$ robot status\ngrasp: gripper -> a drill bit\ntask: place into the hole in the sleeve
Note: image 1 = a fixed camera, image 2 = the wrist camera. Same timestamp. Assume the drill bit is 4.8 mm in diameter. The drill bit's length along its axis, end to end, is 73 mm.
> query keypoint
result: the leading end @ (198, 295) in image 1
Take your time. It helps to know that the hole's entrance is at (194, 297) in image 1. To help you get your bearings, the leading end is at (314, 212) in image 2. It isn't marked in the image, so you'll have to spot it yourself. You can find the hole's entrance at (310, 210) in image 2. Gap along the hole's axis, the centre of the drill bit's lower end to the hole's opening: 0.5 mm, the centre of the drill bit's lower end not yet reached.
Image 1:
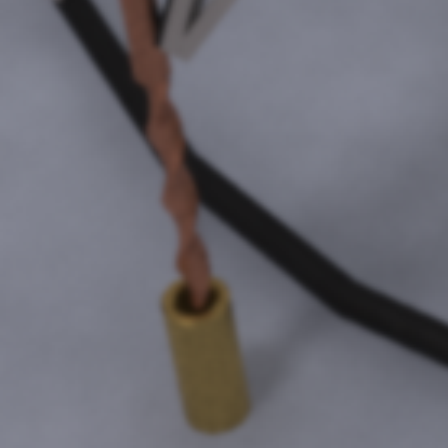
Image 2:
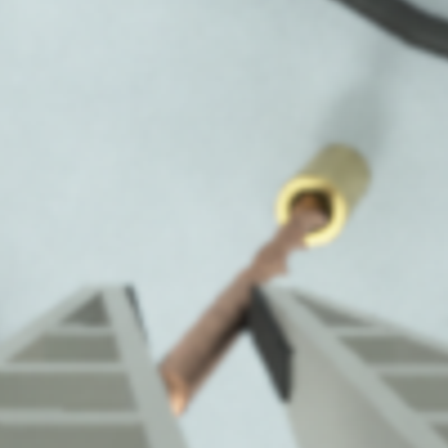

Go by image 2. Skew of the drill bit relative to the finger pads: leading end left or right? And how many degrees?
Right, 21 degrees
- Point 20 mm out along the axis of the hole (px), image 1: (173, 191)
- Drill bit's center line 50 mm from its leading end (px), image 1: (142, 17)
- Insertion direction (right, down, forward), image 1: [0.11, 0.80, 0.59]
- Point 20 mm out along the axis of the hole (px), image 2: (279, 248)
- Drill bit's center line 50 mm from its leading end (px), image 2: (223, 323)
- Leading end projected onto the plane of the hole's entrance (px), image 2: (315, 211)
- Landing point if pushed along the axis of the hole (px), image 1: (199, 298)
